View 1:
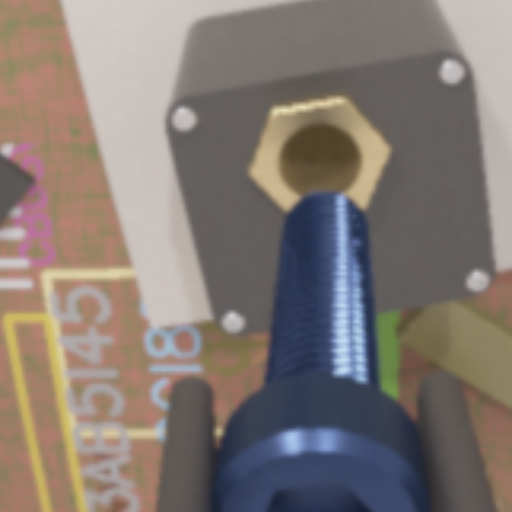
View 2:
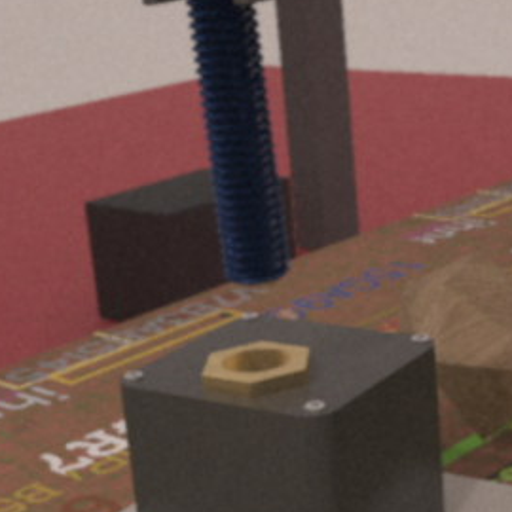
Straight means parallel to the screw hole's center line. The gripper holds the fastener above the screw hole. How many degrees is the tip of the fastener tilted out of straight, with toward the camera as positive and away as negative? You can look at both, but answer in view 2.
-6°

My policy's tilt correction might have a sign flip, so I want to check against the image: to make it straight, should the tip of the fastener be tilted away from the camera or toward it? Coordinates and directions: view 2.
The tip should be tilted toward the camera.

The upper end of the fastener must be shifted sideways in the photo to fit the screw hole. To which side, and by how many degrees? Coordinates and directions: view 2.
Right, 2°

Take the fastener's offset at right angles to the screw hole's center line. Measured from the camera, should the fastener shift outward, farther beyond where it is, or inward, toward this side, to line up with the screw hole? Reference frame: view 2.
Inward

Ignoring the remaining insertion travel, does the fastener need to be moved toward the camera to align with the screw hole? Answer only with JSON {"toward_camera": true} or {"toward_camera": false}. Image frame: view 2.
{"toward_camera": true}

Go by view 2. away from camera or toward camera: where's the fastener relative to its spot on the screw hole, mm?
away from camera, 3.0 mm

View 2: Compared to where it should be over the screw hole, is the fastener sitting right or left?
right

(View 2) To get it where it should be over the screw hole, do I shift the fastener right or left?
left

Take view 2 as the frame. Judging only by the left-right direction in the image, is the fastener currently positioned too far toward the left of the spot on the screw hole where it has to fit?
No
